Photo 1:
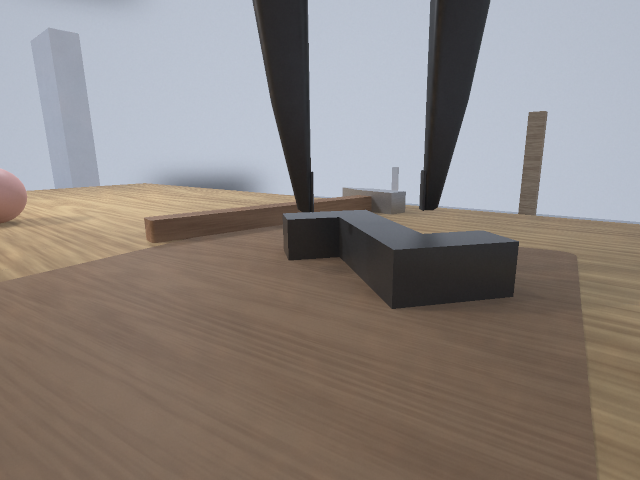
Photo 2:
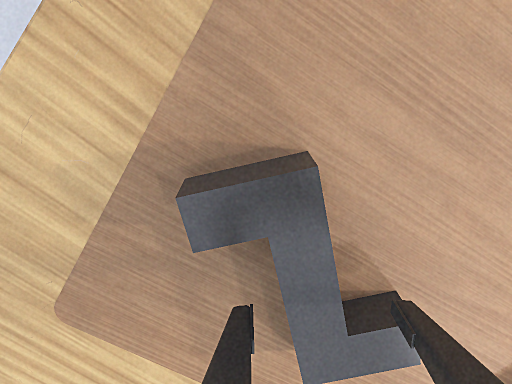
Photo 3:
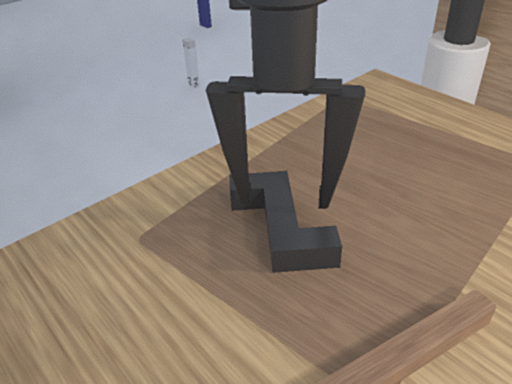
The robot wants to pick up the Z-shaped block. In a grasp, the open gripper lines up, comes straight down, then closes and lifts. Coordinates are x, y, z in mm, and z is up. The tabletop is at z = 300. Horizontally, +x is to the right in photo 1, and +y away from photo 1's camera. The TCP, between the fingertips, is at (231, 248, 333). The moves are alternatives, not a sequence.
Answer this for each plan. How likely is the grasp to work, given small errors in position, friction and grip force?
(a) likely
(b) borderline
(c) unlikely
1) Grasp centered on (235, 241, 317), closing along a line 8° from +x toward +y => a
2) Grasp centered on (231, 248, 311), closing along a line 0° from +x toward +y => a
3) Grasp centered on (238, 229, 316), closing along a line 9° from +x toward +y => a
